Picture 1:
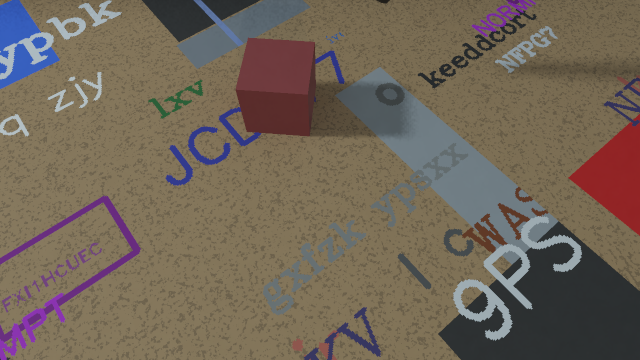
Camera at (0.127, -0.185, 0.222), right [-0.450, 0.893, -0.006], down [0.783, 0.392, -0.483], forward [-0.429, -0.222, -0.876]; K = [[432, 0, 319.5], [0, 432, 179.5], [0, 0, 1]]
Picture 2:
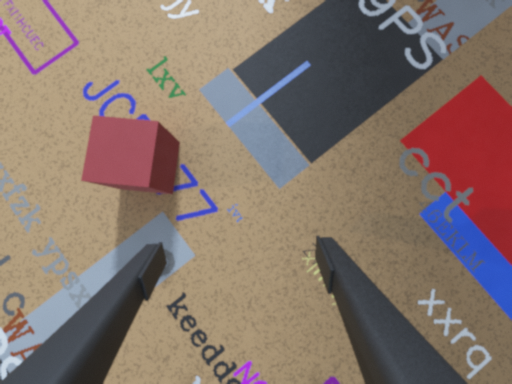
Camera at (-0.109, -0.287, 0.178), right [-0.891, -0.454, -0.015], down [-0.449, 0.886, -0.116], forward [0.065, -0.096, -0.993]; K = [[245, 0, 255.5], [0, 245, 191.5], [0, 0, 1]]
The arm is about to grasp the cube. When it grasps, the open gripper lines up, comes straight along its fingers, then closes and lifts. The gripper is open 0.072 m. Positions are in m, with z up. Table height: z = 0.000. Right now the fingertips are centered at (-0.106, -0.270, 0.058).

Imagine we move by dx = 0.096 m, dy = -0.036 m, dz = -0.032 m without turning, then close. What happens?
It's held firmly, and lifts cleanly.
